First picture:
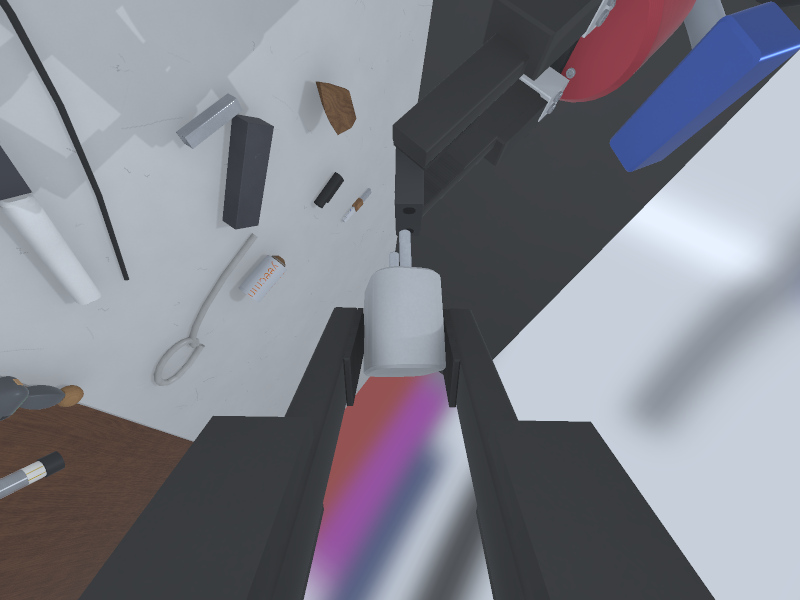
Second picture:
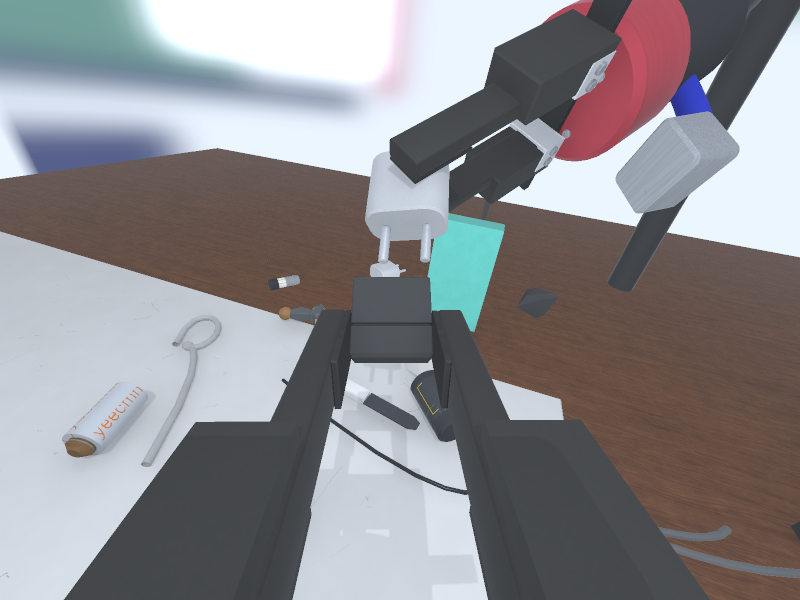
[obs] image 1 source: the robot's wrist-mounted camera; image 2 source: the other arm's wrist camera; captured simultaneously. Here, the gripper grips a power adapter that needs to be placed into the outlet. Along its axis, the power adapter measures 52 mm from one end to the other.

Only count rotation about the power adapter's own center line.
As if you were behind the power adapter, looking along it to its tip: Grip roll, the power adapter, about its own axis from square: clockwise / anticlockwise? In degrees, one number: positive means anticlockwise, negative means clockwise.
-14

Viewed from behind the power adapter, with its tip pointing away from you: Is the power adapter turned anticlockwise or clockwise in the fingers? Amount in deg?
14° clockwise

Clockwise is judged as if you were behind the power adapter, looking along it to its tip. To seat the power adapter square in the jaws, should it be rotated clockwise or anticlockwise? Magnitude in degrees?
14° anticlockwise

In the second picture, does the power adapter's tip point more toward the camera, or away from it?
Toward
